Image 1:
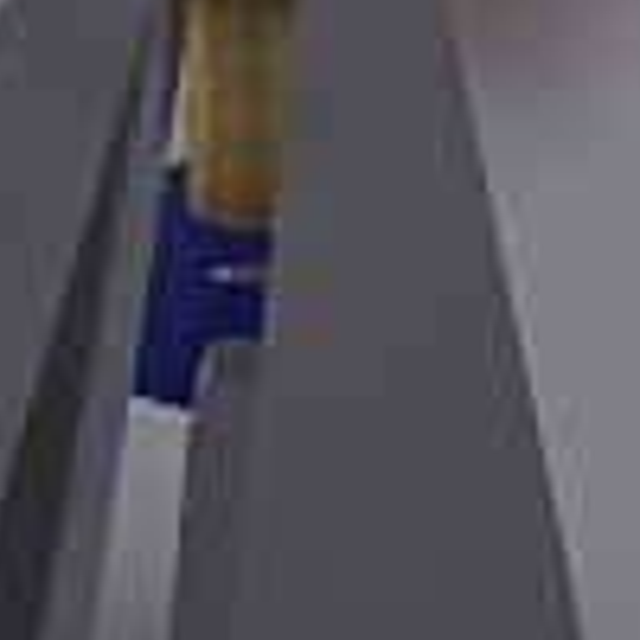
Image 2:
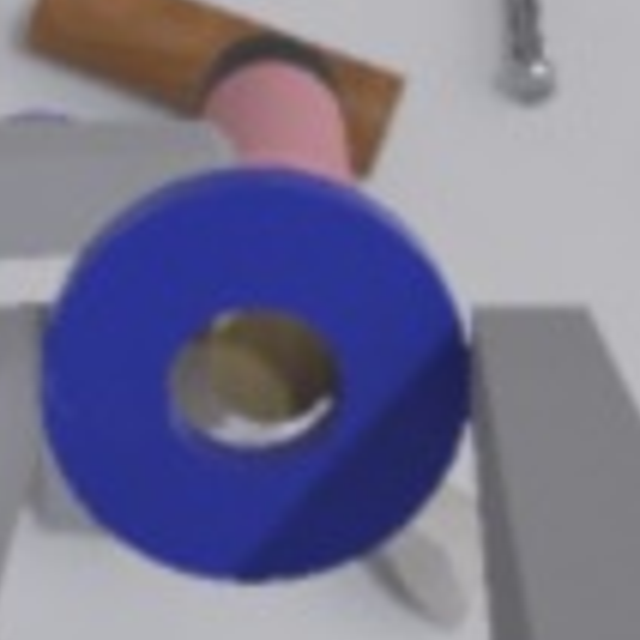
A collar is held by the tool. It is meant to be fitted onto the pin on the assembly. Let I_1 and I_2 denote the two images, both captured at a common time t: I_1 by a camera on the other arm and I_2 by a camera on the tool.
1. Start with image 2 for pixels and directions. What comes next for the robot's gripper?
Tilt the collar's back end 3° left, pivoting on its leading end. Move the collar 1.4 mm right. Then push it straight on.
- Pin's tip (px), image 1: (253, 202)
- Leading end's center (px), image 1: (266, 241)
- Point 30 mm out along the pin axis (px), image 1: (257, 612)
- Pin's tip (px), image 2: (273, 365)
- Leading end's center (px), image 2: (251, 365)
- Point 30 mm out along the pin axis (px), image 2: (275, 583)
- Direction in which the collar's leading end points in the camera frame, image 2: [0.03, -0.36, 0.93]
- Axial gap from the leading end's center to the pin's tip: 2.1 mm
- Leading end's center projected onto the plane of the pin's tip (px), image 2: (252, 353)
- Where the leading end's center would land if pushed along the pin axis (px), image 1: (266, 211)
